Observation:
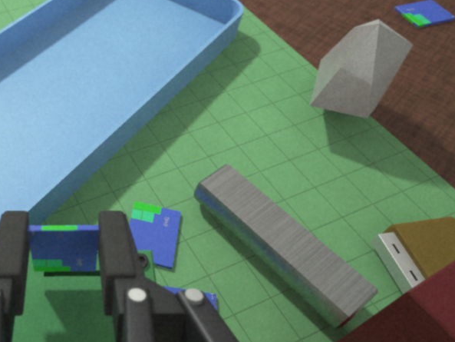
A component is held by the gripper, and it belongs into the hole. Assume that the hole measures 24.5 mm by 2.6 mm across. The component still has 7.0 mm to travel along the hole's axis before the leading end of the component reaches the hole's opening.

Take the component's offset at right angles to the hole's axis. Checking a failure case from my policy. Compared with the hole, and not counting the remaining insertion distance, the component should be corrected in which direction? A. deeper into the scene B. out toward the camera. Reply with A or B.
A
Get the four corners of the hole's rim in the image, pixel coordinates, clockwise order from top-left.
(43, 270), (104, 270), (104, 276), (43, 276)
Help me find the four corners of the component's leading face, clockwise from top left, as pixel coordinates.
(34, 266), (95, 266), (95, 271), (34, 271)
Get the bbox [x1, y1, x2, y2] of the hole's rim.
[43, 270, 104, 276]
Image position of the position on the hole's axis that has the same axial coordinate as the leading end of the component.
(74, 265)
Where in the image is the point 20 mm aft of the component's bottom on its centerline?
(63, 244)
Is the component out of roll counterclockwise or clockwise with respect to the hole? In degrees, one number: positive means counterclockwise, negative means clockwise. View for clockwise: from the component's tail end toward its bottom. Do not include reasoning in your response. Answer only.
0
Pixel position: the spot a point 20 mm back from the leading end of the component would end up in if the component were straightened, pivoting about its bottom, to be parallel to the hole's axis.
(63, 244)
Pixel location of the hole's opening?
(74, 273)
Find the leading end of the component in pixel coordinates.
(64, 269)
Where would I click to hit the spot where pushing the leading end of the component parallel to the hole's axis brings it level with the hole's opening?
(65, 276)
